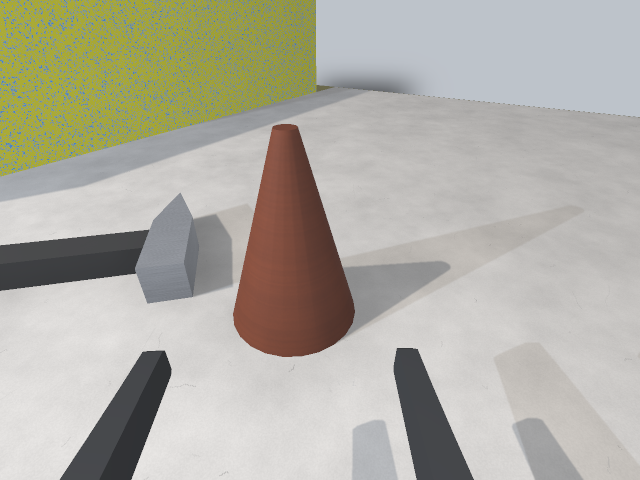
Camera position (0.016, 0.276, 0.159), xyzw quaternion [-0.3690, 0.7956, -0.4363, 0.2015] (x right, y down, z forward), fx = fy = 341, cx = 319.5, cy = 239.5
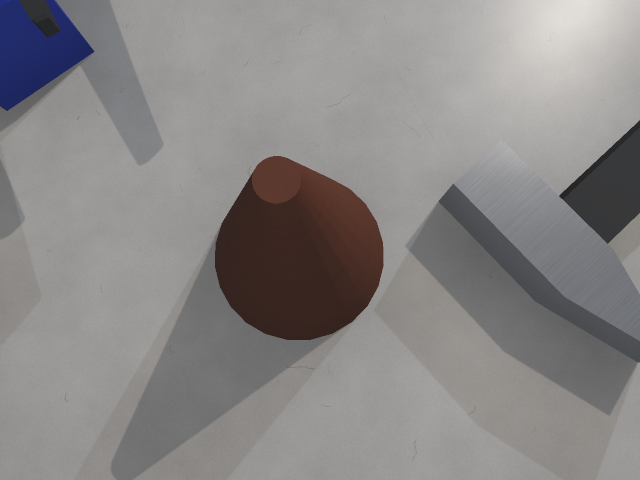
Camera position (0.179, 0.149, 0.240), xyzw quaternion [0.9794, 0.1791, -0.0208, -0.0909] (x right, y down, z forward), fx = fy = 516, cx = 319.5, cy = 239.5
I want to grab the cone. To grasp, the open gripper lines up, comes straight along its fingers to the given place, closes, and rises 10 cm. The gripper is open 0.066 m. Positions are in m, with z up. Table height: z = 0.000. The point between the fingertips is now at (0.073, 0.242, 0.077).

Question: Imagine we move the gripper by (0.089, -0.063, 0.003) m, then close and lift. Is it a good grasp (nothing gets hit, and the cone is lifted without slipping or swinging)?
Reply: Yes.

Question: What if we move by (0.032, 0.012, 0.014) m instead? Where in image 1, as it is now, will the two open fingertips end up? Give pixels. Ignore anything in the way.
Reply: (82, 286) and (296, 284)

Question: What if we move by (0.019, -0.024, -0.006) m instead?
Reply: (219, 304) and (395, 303)

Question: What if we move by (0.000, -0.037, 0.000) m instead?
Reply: (275, 302) and (462, 301)

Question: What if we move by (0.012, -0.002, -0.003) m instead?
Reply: (164, 338) and (369, 336)

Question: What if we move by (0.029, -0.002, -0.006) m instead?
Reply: (149, 316) and (334, 314)

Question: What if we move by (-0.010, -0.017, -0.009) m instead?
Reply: (239, 370) and (449, 367)
